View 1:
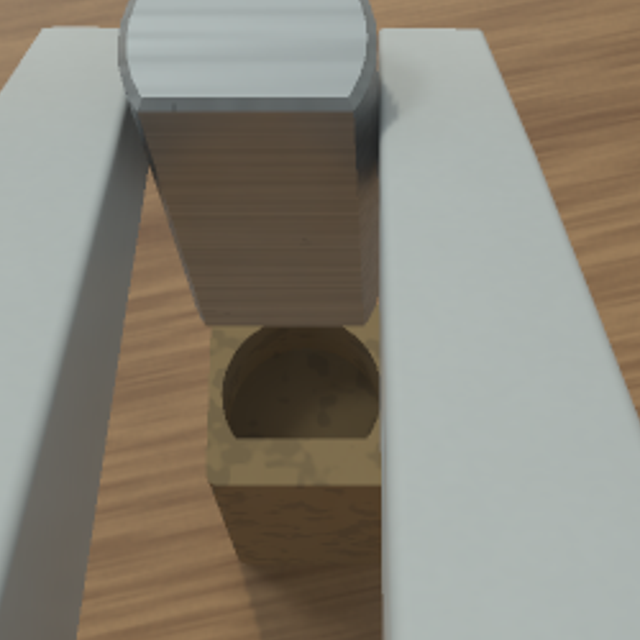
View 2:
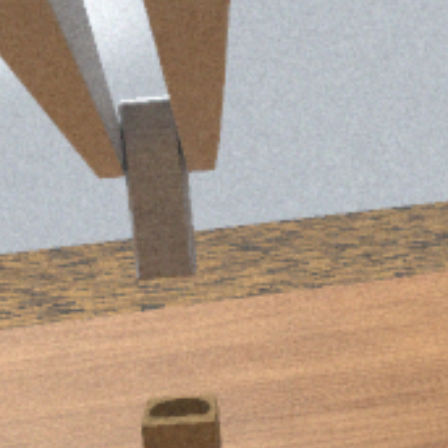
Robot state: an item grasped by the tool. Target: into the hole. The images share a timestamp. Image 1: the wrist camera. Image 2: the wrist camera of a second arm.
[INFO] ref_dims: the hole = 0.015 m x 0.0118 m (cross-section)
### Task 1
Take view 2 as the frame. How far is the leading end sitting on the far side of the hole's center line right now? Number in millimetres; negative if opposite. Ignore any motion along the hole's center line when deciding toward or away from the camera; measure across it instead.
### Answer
0.2
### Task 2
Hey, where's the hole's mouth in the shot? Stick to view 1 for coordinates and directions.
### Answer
(301, 393)
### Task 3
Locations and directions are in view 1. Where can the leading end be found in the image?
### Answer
(286, 276)
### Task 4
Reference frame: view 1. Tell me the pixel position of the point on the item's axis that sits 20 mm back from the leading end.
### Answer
(270, 180)
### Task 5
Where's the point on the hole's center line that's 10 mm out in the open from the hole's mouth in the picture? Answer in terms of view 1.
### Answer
(297, 363)
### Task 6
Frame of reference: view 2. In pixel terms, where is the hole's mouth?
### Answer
(180, 409)
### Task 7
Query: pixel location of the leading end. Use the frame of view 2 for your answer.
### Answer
(167, 274)
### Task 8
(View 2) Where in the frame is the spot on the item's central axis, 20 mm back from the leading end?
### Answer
(158, 190)
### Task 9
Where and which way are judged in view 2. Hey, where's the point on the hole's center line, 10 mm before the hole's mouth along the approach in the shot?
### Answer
(176, 369)
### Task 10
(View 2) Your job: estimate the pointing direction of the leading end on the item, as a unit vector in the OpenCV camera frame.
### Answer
[0.10, 0.98, 0.15]
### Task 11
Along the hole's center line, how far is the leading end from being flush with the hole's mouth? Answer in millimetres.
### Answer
33.5 mm
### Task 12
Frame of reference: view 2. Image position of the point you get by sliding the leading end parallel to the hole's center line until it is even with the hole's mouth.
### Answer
(180, 409)
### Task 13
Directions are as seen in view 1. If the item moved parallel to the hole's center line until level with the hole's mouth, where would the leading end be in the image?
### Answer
(301, 391)
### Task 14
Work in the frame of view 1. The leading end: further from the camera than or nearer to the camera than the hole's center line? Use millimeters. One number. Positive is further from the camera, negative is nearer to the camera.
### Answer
0.2
